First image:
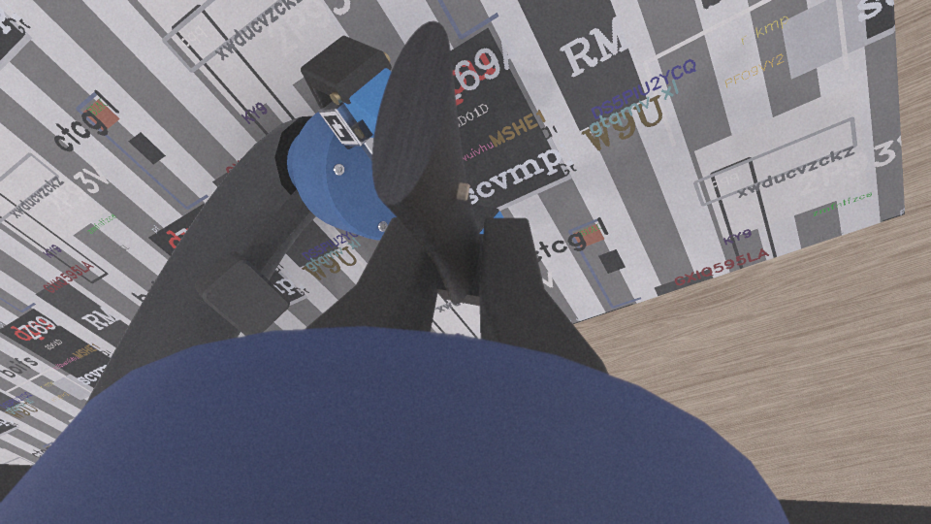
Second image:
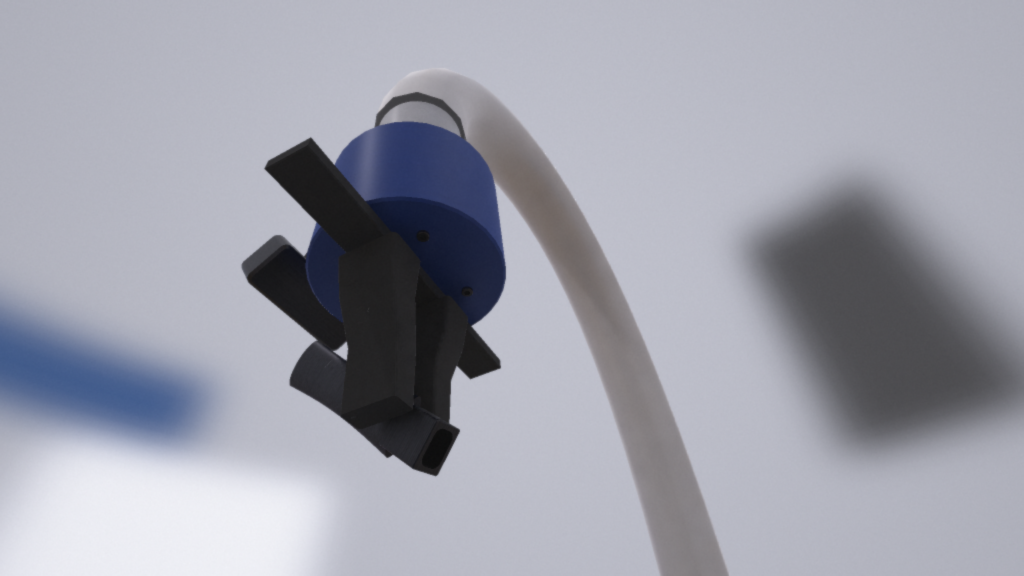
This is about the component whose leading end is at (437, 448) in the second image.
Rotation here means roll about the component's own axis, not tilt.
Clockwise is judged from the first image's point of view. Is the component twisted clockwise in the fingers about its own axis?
Yes

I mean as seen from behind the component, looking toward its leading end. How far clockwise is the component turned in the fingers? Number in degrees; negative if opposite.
10.1

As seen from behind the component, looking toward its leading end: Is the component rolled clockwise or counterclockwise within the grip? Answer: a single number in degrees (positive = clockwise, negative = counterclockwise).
10.1

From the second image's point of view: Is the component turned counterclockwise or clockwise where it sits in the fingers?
Counterclockwise
